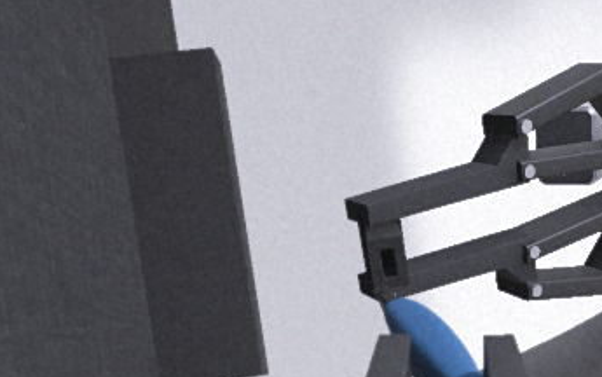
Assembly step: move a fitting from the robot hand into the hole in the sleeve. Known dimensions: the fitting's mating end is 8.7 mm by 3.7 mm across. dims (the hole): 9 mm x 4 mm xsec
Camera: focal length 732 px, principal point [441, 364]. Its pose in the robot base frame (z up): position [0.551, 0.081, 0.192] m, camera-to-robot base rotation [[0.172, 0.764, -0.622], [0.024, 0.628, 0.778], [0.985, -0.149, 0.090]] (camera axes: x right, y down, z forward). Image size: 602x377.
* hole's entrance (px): [388, 263]
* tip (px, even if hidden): [384, 299]
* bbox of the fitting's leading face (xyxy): [373, 284, 395, 315]
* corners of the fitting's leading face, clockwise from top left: [373, 289], [385, 284], [395, 310], [384, 315]
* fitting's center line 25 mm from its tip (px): [406, 325]
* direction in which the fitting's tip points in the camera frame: [-0.29, -0.33, 0.90]
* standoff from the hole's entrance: 23 mm
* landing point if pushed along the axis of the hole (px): [378, 275]
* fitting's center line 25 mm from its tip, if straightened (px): [393, 333]
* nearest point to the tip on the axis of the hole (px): [395, 287]
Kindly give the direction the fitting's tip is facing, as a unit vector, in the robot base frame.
[-0.86, 0.48, -0.16]
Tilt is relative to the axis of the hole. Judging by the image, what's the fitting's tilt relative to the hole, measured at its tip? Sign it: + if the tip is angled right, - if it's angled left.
-9°
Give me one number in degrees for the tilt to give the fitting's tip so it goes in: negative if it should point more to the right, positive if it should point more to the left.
-9°
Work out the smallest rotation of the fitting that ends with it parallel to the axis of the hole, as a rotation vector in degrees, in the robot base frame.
[4, 8, 3]
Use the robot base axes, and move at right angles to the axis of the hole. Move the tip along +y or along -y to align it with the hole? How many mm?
3 mm -y
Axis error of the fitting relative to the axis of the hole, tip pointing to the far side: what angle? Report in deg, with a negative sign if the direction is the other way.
2
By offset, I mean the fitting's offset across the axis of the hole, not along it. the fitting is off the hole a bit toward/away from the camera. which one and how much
away, 3 mm
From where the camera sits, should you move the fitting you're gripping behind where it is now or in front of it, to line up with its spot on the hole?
In front
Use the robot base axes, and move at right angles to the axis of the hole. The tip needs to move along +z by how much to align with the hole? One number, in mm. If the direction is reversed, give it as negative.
4
